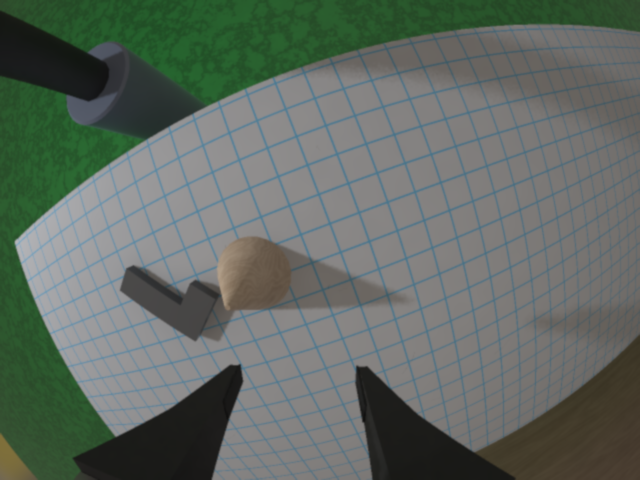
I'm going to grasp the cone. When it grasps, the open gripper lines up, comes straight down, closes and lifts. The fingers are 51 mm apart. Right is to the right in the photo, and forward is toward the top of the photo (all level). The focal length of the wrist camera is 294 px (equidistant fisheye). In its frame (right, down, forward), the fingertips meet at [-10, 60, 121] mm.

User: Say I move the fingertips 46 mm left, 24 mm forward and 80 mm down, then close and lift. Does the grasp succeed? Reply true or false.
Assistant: false
